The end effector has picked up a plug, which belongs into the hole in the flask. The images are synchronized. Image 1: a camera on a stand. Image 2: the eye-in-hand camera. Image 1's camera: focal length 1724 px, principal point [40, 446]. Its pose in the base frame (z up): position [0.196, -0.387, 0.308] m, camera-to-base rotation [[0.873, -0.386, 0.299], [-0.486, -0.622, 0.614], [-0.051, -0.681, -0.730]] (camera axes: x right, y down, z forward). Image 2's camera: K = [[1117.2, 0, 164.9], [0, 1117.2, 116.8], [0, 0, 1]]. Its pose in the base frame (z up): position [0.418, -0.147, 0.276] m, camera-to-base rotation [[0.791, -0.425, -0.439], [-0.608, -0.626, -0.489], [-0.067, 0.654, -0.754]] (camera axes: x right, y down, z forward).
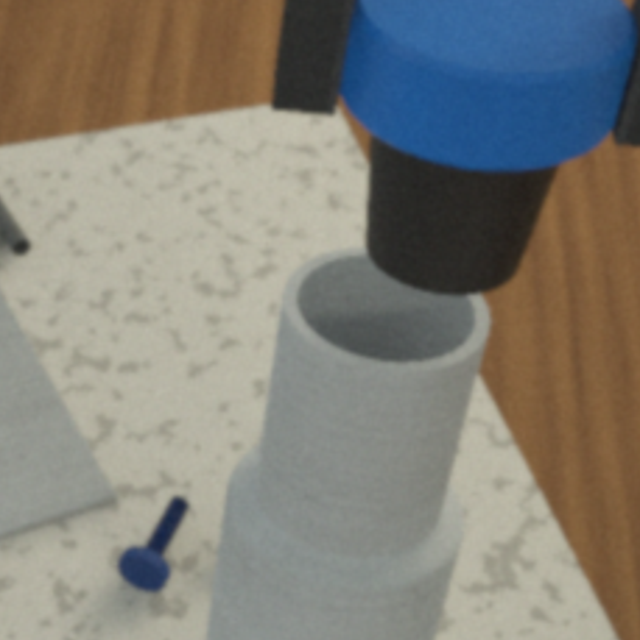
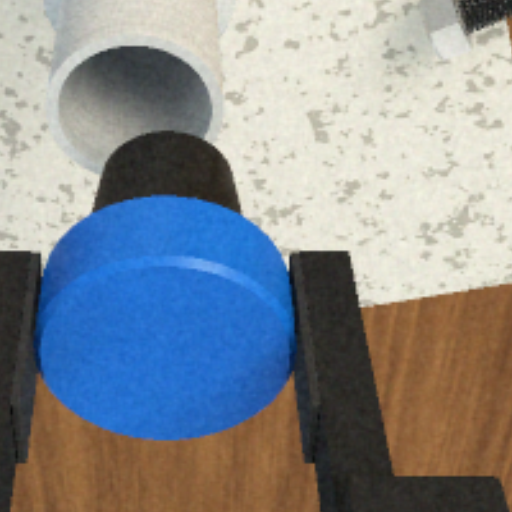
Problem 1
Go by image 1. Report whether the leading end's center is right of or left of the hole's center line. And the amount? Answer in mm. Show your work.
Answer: Leading end at [442, 249], hole at [385, 306]
Gap along the axis ≈ 14.6 mm
Pushed straight in, it lands at [424, 329]
Its miss has a component of 42.4 px right
Scale that way ≈ 6.74 px/mm
Offset = 42.4 / 6.74 = 6.3 mm
Final answer: Right, 6.3 mm
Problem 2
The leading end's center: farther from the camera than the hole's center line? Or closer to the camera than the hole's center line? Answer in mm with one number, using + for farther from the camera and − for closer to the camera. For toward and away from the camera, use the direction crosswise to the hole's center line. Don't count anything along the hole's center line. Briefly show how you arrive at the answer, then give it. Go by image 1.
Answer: Image 1: leading end at [442, 249], hole at [385, 306]
Image 2: leading end at [167, 184], hole at [134, 111]
Let g be the gap along the axis, d the offset away from image 1's camera, and s the offset to the right in image 1
s ≈ 6.3 mm
In image 1 it looks 9.5 mm out along the axis: 0.81 g + 0.59 d - 0.01 s = 9.5
In image 2 it looks 12.0 mm out along the axis: 0.57 g - 0.82 d + 0.07 s = 12.0
Solving: g = 14.7 mm, d = -3.9 mm
Final answer: -3.9
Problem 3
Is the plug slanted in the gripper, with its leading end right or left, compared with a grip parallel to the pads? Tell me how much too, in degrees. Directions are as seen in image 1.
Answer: Right, 1°
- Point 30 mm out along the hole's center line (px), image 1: [420, 136]
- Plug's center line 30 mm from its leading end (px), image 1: [481, 64]
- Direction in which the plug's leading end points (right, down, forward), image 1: [-0.02, 0.75, 0.67]
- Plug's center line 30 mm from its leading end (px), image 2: [165, 314]
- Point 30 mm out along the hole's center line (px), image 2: [130, 223]
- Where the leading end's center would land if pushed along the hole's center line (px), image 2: [167, 133]
